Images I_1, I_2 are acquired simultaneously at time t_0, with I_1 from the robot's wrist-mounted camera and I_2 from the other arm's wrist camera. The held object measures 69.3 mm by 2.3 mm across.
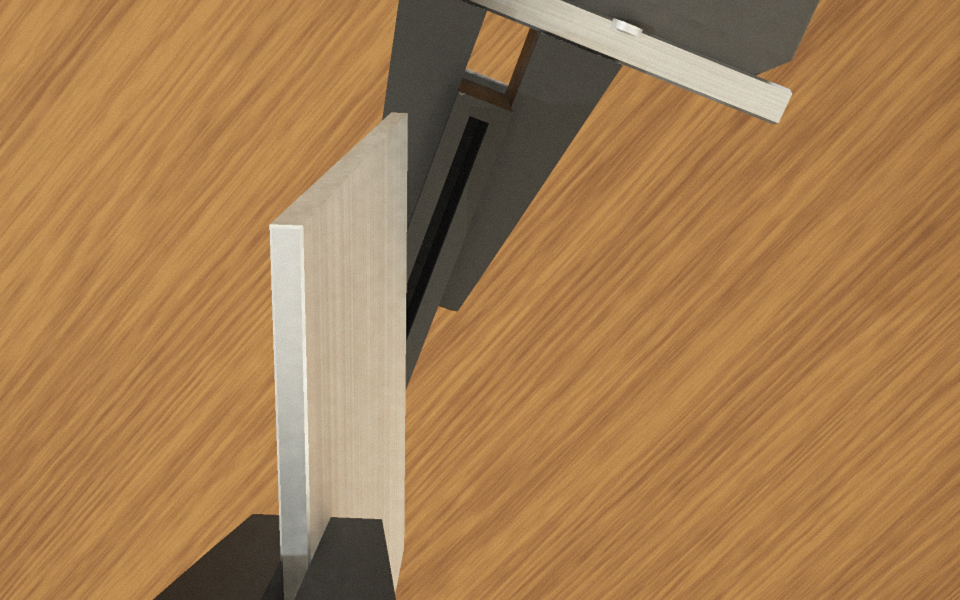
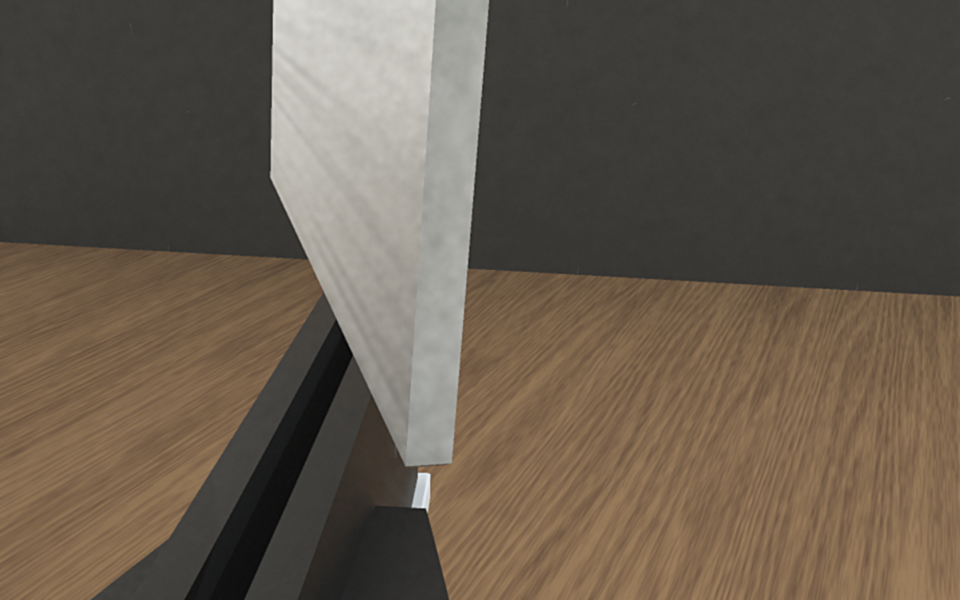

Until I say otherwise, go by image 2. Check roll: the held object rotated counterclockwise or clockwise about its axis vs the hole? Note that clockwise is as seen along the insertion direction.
counterclockwise
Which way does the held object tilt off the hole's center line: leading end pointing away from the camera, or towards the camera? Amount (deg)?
0°
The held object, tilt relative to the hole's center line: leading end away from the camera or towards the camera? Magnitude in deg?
0°
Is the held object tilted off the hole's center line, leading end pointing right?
no
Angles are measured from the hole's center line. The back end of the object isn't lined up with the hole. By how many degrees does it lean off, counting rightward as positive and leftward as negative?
+2°
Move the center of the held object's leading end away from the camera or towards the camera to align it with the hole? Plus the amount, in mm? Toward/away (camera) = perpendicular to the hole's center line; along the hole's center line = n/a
0 mm
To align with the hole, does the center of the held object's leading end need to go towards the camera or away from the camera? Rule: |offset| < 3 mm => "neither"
neither
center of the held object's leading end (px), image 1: [398, 344]
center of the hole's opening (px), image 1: [401, 325]
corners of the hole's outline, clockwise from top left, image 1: [469, 115], [489, 123], [341, 512], [323, 506]
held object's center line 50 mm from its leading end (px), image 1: [345, 506]
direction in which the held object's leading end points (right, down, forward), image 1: [0.03, -0.29, 0.96]
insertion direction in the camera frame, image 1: [-0.02, -0.29, 0.96]
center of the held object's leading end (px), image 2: [325, 267]
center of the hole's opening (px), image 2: [327, 370]
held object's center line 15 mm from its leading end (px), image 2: [332, 79]
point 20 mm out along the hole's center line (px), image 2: [324, 133]
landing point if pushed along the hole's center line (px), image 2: [327, 371]
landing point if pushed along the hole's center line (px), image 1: [401, 325]
